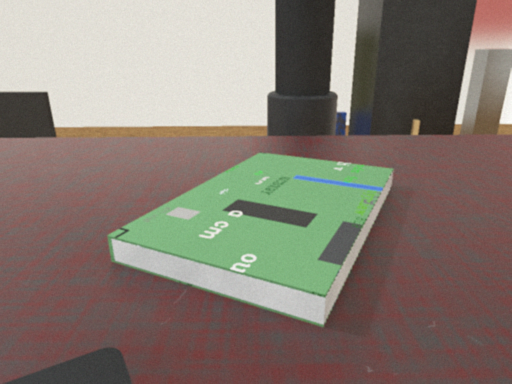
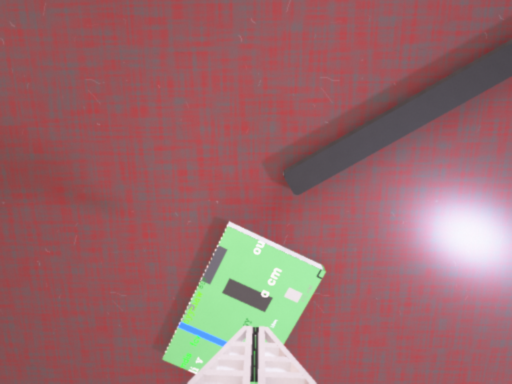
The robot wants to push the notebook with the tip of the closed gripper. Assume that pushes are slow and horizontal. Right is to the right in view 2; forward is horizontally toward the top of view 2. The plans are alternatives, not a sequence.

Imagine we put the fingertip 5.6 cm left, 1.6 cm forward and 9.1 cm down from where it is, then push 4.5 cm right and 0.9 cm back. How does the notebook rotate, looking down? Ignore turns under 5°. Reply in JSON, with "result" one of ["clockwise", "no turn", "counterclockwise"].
{"result": "clockwise"}

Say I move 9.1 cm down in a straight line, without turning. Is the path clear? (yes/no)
no

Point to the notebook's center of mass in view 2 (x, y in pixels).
[241, 313]

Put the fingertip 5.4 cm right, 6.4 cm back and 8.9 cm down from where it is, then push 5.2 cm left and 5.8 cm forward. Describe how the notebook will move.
It slides, and turns counterclockwise by about 35° (seen from above).

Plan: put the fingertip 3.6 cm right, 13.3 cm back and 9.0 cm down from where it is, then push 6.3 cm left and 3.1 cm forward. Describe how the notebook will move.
It slides, and turns clockwise by about 20° (seen from above).

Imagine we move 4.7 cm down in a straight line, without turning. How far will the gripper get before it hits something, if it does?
All the way

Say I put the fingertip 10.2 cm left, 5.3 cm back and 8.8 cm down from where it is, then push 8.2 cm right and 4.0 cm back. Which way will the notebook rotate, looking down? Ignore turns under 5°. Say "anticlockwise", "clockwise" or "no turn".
anticlockwise

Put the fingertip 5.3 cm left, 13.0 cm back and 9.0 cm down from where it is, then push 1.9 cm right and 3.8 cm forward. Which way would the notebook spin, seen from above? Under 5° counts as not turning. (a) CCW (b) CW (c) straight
c

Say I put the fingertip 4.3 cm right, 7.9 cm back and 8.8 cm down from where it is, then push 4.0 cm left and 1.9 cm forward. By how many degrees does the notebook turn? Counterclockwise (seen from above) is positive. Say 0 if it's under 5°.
0

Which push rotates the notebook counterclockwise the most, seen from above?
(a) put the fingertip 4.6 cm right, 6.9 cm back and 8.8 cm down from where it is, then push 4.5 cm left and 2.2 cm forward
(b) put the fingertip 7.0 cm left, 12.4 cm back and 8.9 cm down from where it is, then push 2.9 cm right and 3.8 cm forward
(a)

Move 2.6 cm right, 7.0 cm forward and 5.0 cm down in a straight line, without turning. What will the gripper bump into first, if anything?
Nothing

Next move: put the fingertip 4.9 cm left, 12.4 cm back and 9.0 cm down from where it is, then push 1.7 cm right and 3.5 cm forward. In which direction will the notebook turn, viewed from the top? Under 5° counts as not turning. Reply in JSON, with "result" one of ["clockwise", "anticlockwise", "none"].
{"result": "none"}

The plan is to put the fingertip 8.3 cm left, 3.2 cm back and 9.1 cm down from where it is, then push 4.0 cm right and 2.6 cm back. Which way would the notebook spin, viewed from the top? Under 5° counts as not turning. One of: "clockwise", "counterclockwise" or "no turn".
counterclockwise
